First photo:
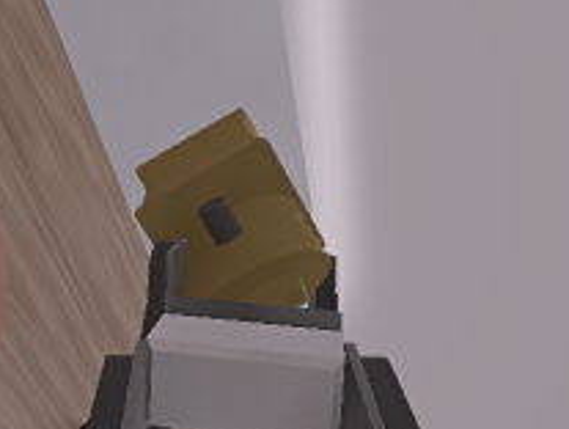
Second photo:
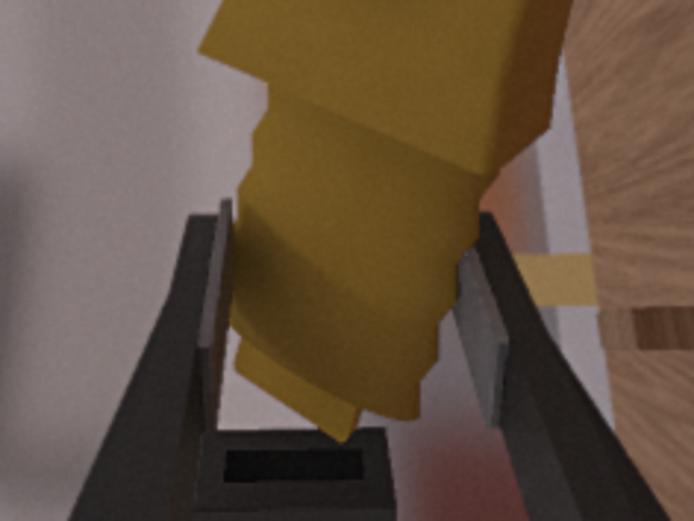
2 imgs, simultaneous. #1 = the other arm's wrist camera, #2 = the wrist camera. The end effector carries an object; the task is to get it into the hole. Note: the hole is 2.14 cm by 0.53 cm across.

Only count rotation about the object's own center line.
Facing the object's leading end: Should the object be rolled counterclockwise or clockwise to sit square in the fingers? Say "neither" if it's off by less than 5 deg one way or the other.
Clockwise
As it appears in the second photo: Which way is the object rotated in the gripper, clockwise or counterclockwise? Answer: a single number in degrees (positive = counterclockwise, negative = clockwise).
-31
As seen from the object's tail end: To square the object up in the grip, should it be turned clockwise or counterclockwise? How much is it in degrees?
31 deg counterclockwise
